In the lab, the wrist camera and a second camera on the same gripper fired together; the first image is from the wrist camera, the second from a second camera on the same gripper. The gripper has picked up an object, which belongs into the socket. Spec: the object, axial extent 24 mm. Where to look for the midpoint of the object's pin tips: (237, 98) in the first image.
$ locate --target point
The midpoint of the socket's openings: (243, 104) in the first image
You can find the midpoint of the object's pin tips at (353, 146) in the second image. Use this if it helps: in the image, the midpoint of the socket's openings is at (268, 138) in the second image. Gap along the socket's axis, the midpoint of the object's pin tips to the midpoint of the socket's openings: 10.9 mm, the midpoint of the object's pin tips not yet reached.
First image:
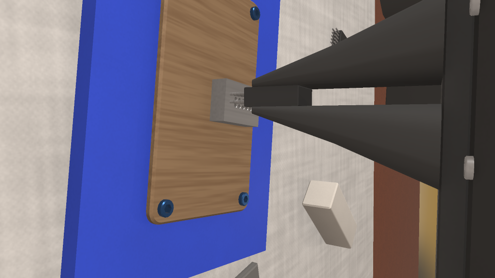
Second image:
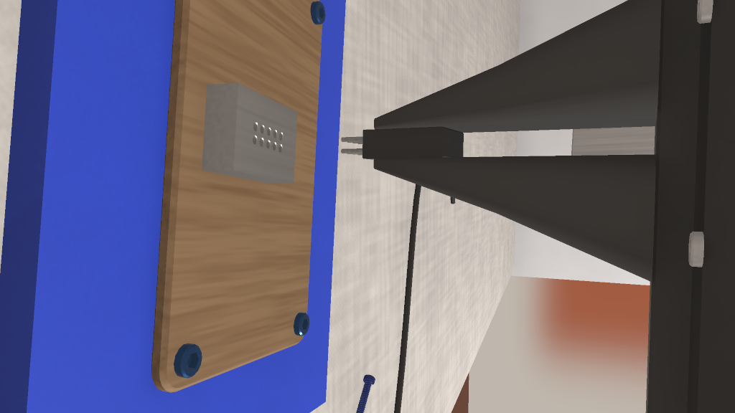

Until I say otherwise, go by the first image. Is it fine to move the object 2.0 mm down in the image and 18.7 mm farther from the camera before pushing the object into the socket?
Not yet. Swing the object's rear end 7° closer to the camera, pivoting on its tip. Roll it 6° clockwise, as seen from its rear end. Then make that move, and push it straight in.
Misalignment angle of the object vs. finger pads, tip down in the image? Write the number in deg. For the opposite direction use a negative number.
0
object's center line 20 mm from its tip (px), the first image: (294, 97)
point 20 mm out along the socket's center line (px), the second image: (362, 136)
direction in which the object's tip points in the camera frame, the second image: [-0.89, -0.03, 0.46]
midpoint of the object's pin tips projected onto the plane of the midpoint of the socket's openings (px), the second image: (309, 147)
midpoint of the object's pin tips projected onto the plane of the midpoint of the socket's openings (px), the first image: (212, 99)
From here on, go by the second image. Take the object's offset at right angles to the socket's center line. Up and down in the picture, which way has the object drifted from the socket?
Down
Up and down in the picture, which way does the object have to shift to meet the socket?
Up
